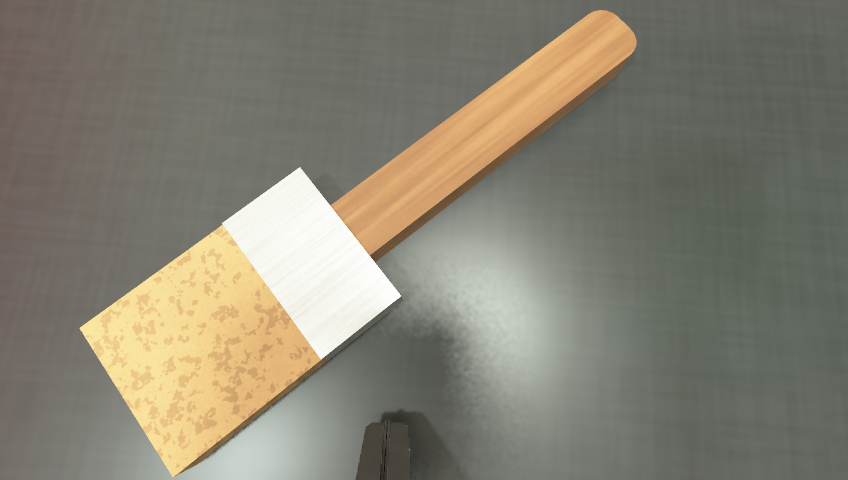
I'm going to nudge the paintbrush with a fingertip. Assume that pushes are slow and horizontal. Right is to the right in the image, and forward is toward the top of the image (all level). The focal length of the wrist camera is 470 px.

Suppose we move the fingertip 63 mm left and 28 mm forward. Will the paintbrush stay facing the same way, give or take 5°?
No.
